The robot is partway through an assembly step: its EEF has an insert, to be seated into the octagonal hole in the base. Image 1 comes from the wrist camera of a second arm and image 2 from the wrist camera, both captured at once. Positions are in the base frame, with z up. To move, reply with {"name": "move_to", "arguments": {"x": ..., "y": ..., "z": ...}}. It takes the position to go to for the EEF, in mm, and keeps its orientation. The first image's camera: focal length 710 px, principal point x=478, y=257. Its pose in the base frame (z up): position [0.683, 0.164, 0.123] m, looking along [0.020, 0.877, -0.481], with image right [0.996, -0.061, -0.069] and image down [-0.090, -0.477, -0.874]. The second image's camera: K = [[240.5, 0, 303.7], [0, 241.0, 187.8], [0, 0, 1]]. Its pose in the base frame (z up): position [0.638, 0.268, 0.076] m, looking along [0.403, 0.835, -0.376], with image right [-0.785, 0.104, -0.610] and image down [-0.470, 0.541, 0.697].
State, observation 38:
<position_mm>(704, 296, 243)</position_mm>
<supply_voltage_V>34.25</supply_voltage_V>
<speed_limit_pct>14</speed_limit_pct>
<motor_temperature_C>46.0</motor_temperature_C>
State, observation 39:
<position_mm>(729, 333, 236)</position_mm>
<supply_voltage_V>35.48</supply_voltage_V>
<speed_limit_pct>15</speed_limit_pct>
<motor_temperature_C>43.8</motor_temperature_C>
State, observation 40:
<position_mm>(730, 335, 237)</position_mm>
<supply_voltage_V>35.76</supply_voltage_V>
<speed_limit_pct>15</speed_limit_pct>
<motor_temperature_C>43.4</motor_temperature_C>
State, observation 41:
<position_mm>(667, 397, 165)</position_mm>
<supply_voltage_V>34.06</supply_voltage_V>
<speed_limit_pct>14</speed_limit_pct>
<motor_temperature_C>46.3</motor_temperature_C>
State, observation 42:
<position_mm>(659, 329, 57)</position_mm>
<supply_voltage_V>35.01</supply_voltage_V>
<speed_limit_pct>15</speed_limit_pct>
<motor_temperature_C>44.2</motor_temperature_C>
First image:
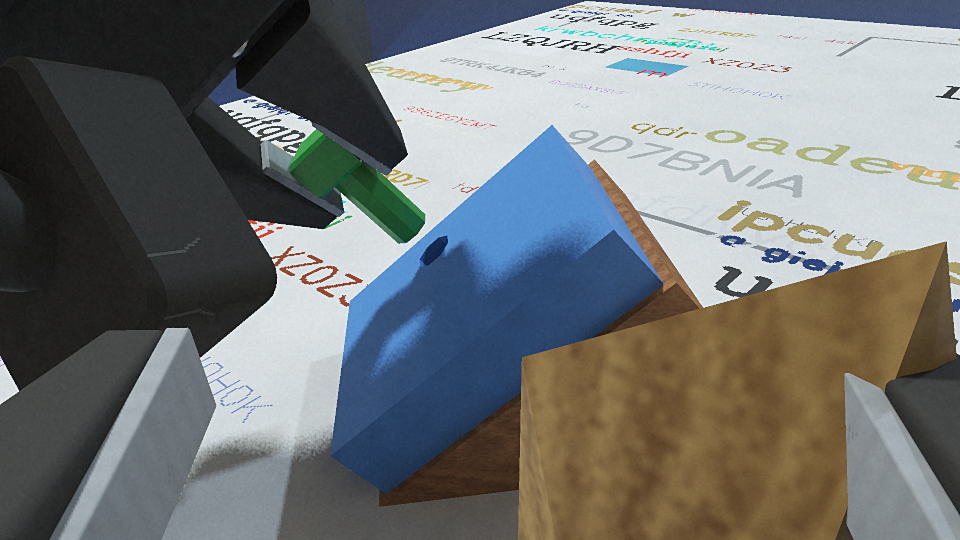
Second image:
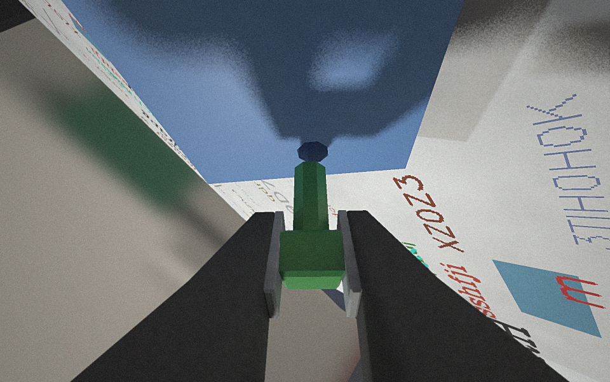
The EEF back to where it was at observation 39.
{"name": "move_to", "arguments": {"x": 729, "y": 333, "z": 236}}
